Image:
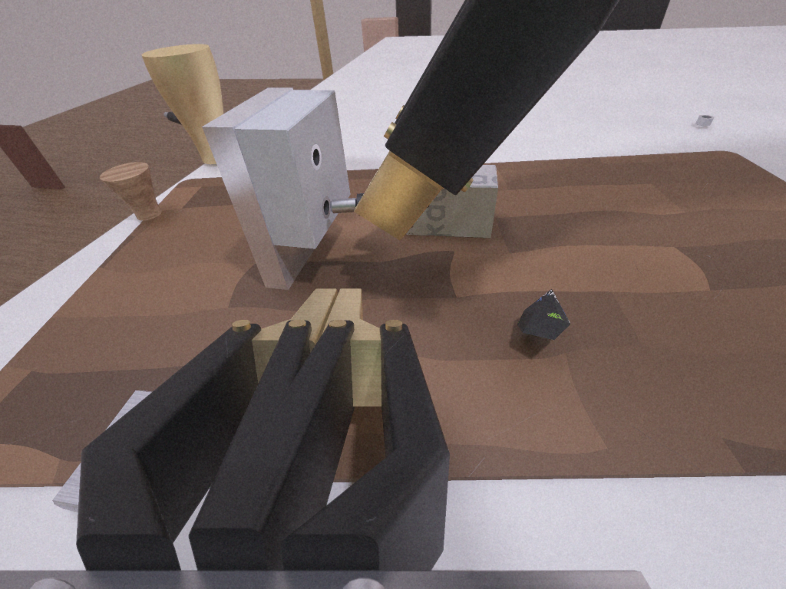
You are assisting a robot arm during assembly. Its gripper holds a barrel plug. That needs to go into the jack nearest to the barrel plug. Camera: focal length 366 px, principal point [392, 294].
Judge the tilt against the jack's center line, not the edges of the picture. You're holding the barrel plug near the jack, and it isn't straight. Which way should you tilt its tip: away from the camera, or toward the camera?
away
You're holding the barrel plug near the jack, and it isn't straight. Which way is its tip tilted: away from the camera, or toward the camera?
toward
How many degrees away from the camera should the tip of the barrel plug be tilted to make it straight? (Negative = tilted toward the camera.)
11.8°
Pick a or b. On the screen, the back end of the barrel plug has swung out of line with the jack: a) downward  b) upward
b
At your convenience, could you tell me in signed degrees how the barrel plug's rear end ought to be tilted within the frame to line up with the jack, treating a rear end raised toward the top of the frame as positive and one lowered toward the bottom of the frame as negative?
-7.6°
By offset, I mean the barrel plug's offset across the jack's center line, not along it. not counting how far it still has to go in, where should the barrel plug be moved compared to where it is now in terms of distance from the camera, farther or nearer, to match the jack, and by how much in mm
farther, 5.4 mm
